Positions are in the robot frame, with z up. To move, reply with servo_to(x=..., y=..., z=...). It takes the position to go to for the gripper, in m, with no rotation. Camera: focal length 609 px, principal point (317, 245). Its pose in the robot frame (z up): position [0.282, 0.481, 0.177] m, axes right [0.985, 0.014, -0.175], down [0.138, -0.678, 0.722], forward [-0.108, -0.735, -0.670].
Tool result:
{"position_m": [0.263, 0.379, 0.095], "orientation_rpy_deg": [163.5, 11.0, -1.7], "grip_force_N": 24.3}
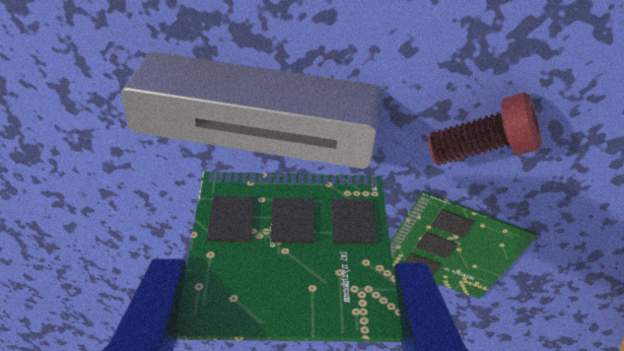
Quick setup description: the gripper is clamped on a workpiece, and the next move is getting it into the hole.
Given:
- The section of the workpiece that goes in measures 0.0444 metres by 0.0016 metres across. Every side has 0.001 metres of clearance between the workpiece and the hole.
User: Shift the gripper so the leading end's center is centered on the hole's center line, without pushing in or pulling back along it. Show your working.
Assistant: Now at [0.263, 0.379, 0.095]
Move by [-0.017, -0.019, 0.000]
x: 0.263 - 0.017 = 0.246
y: 0.379 - 0.019 = 0.360
z: 0.095 + 0.000 = 0.095
Answer: servo_to(x=0.246, y=0.360, z=0.095)

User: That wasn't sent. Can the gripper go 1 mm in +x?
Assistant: servo_to(x=0.264, y=0.379, z=0.095)

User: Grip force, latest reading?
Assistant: 24.3 N
